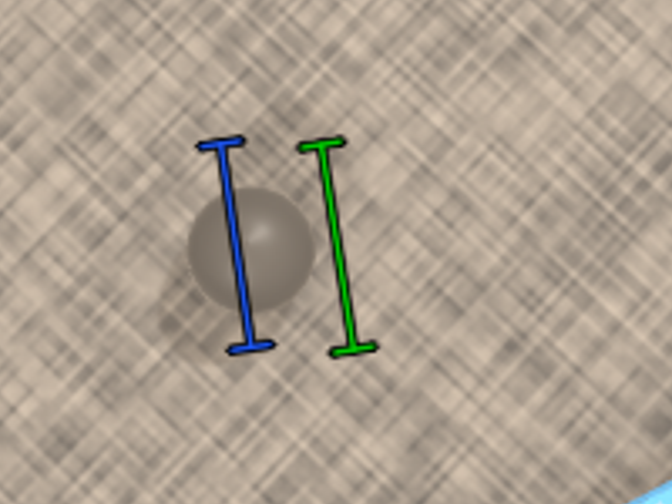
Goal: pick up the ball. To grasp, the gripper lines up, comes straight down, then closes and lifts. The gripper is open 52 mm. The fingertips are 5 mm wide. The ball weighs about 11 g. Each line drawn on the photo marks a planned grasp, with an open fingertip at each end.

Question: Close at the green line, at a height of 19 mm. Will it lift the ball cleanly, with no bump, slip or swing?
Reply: No.
